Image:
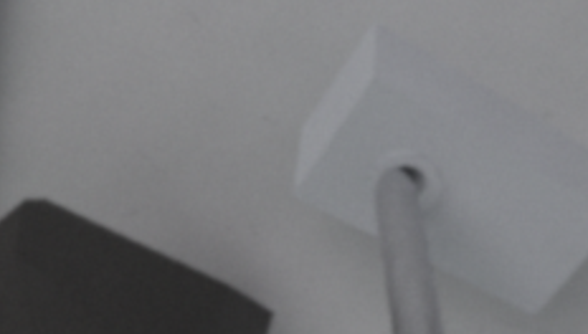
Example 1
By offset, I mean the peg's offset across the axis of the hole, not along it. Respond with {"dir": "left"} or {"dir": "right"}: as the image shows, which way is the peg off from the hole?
{"dir": "left"}
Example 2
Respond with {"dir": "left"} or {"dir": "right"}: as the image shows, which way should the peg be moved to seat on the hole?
{"dir": "right"}
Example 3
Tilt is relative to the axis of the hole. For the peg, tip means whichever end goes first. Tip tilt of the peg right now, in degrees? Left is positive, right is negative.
+5°
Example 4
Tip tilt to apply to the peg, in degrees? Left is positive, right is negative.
-5°
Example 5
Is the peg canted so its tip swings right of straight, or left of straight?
Left
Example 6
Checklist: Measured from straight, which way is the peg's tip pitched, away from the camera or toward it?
The tip is pitched 8° toward the camera.
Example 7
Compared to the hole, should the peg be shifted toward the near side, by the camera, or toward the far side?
Toward the far side, 5.0 mm.
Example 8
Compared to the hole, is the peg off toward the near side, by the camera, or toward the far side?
Toward the near side, 5.0 mm.
